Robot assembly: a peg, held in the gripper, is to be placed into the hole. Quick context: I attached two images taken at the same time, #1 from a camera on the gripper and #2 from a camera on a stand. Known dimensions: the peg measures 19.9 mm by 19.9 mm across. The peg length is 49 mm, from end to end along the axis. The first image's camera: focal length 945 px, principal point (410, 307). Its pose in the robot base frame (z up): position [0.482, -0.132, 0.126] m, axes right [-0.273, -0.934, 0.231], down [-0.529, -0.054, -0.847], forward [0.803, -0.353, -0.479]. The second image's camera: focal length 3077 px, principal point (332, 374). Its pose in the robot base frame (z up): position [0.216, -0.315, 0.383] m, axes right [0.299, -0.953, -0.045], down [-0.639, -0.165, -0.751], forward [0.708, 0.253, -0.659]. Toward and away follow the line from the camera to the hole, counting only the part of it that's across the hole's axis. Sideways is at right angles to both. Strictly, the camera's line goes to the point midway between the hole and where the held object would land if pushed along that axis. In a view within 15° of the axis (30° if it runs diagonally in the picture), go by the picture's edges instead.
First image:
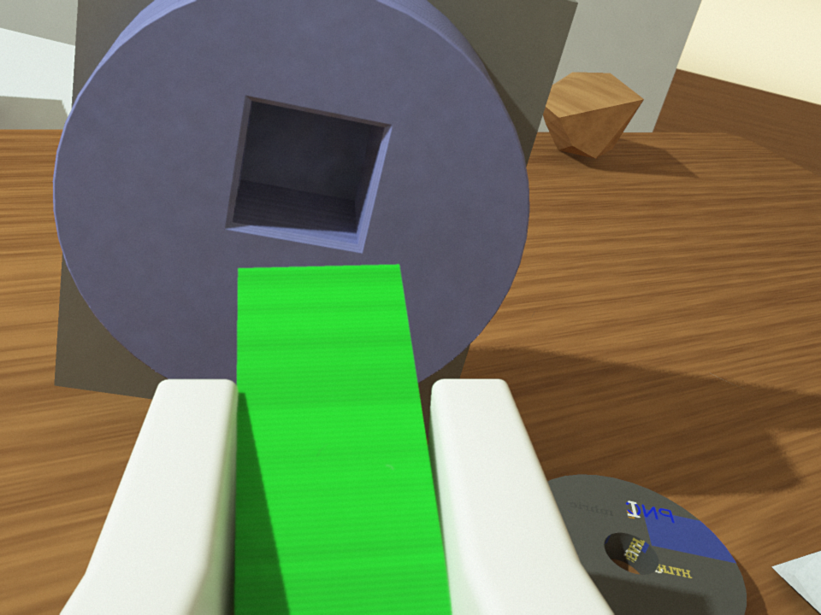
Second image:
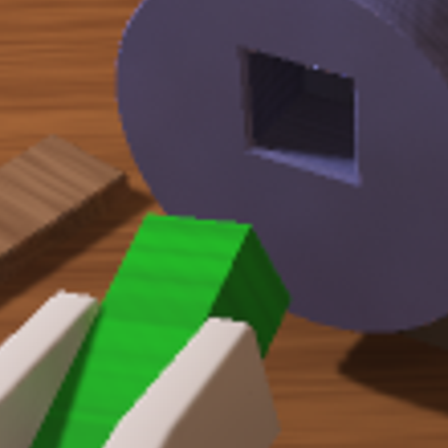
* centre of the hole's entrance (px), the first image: (306, 178)
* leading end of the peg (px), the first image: (318, 320)
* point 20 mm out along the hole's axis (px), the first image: (304, 233)
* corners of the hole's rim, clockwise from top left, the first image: (250, 102), (385, 129), (357, 247), (231, 224)
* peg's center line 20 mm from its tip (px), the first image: (327, 446)
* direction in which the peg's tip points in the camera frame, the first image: [-0.12, -0.73, 0.67]
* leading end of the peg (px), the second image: (219, 256)
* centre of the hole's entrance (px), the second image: (299, 116)
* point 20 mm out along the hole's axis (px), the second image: (240, 180)
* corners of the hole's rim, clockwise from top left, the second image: (243, 51), (349, 82), (354, 180), (251, 148)
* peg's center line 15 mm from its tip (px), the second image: (185, 328)
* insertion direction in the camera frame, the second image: [0.49, -0.59, 0.64]
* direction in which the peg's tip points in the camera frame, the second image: [0.36, -0.80, 0.48]
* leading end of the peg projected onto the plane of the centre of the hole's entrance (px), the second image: (317, 148)
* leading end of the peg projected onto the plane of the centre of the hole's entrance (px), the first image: (319, 214)

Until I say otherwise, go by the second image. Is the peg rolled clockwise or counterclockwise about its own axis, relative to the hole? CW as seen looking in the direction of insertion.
counterclockwise

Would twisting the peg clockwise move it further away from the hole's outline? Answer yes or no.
No

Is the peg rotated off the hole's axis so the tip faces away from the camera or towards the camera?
towards

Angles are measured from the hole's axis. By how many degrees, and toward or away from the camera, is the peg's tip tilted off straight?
10 degrees, toward the camera.

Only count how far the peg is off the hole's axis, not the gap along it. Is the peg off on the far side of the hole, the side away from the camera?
Yes

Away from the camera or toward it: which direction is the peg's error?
Away from the camera.

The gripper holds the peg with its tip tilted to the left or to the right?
The tip is tilted to the left.

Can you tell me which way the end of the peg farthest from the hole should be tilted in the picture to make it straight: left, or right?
Left

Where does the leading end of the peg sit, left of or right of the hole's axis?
right

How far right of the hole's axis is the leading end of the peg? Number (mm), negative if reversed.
6

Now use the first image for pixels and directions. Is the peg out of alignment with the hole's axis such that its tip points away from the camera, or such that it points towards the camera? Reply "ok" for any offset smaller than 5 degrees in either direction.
towards

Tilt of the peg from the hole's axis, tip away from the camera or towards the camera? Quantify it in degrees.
17 degrees towards

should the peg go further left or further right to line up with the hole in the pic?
further left
